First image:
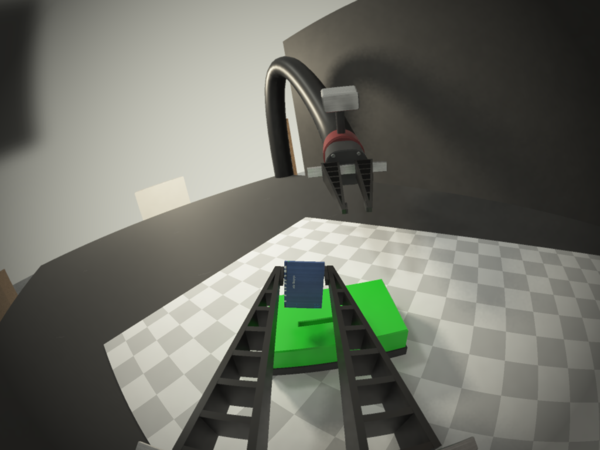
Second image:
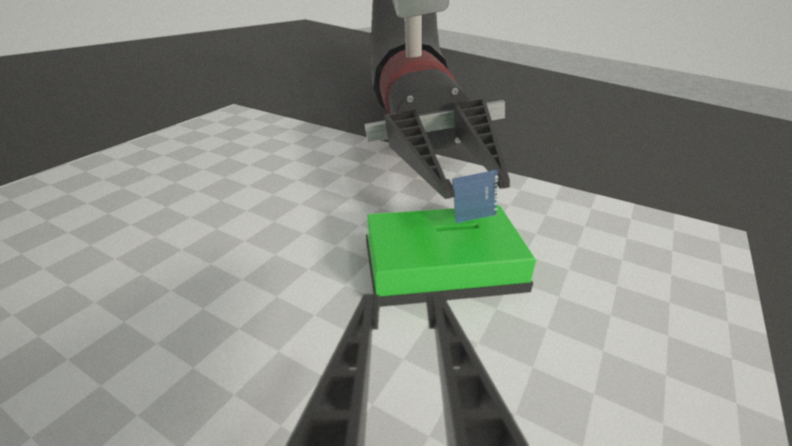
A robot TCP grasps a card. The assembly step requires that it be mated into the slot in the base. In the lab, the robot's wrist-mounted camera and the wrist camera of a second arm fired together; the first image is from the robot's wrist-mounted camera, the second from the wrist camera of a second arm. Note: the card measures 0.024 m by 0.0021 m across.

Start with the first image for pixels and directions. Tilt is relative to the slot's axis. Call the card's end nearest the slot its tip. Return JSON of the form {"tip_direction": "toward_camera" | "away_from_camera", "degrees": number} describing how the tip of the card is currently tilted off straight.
{"tip_direction": "toward_camera", "degrees": 8}

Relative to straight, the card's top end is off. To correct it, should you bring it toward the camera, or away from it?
toward

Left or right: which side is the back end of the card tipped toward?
Right

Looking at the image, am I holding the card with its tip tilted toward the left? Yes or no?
Yes

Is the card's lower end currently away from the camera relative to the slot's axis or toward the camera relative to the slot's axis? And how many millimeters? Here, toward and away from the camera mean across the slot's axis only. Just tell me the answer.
Away, 5.9 mm

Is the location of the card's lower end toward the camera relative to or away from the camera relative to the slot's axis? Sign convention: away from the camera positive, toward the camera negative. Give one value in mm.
5.9
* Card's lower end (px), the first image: (302, 307)
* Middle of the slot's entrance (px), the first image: (318, 321)
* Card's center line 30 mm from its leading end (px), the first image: (304, 264)
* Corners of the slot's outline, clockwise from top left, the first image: (298, 321), (338, 316), (339, 320), (298, 326)
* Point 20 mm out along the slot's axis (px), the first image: (315, 298)
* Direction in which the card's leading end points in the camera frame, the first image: [-0.03, 0.97, 0.22]
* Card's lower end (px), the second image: (475, 218)
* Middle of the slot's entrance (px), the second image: (457, 227)
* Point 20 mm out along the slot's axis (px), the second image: (460, 198)
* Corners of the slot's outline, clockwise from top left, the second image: (435, 226), (477, 223), (479, 227), (436, 230)
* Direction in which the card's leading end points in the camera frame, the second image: [0.15, 0.70, 0.69]
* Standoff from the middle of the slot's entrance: 9.3 mm
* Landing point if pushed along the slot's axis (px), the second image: (473, 231)
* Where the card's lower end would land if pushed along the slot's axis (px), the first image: (305, 317)
